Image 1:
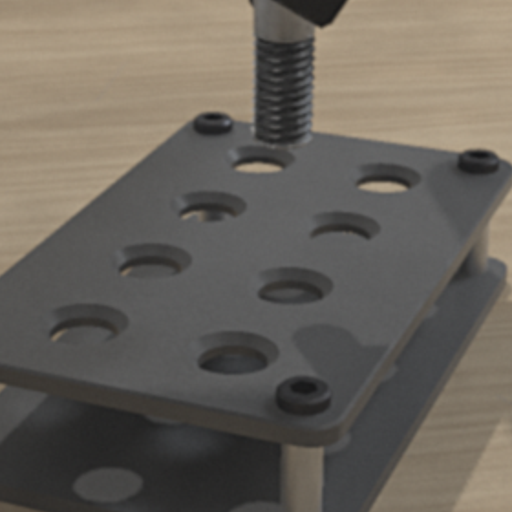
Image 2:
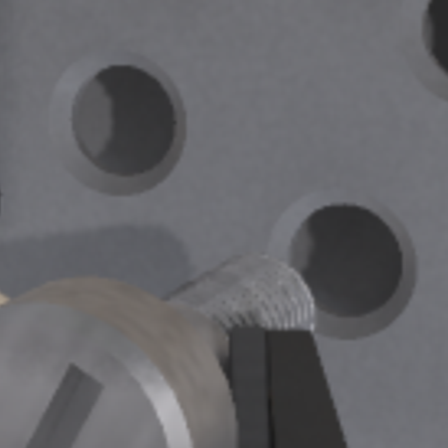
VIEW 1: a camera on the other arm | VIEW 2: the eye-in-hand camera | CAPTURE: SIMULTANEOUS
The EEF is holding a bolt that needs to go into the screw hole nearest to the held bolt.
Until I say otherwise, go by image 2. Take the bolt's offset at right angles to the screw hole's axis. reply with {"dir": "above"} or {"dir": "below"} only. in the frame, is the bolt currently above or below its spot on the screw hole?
{"dir": "above"}
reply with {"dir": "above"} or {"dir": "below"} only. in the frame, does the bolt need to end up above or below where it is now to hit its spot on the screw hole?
{"dir": "below"}
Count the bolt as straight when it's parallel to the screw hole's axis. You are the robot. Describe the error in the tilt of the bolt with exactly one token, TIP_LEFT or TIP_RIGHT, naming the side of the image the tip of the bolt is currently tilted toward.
TIP_RIGHT
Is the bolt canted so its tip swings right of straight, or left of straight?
Right
